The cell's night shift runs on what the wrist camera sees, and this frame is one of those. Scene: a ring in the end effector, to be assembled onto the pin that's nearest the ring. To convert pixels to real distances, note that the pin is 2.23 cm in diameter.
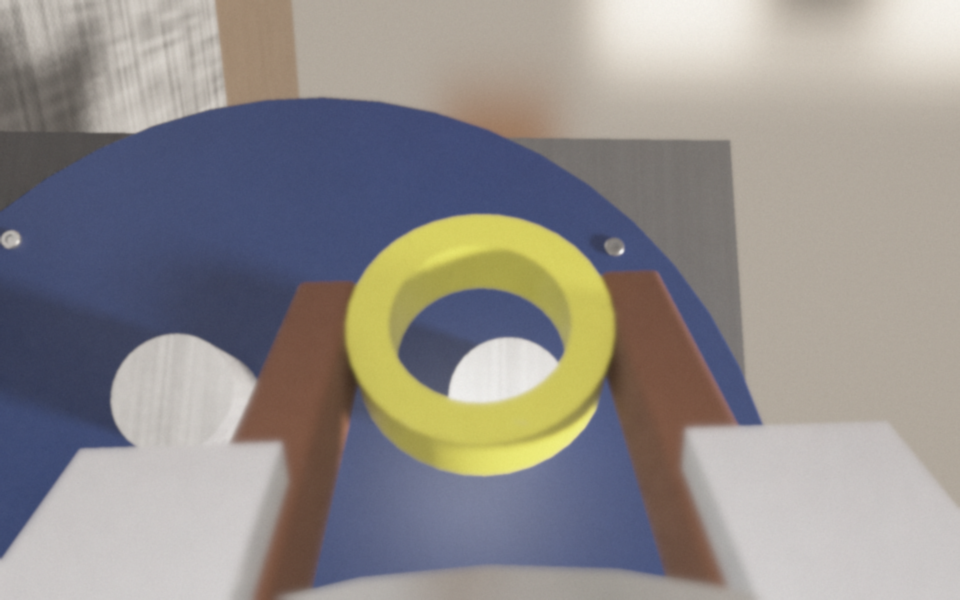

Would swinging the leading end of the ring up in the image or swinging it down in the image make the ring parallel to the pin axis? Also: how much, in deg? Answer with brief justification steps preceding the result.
Leading end at (481, 358)
10 mm back along its center line: (479, 322)
If it were straight, that would be at (481, 346)
The difference has a component of 24.6 px up in the image
At about 7.28 px/mm, that's 24.6 / 7.28 = 3.4 mm
Its back end leans asin(3.4 / 10) = 20° that way, so its leading end points down in the image
Answer: up, 20°
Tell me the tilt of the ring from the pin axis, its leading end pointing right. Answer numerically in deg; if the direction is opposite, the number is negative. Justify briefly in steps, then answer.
Leading end at (481, 358)
10 mm back along its center line: (479, 322)
If it were straight, that would be at (481, 346)
The difference has a component of 1.8 px left
At about 7.41 px/mm, that's 1.8 / 7.41 = 0.2 mm
Its back end leans asin(0.2 / 10) = 1° that way, so its leading end points right
Answer: 1
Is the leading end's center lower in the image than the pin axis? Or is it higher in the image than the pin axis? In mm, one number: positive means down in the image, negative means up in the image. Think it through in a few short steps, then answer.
Leading end at (481, 358), pin at (509, 397)
Gap along the axis ≈ 33.0 mm
Pushed straight on, it lands at (479, 386)
Its miss has a component of 10.2 px up in the image
Scale that way ≈ 5.4 px/mm
Offset = 10.2 / 5.4 = 1.9 mm
Answer: -1.9
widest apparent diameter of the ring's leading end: 247 px
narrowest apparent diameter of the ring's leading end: 216 px
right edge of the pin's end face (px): (569, 397)
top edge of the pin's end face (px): (508, 337)
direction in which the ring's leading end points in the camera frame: [0.02, 0.54, 0.84]
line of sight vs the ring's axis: 29°
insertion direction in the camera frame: [-0.01, 0.23, 0.97]
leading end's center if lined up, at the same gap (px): (518, 371)
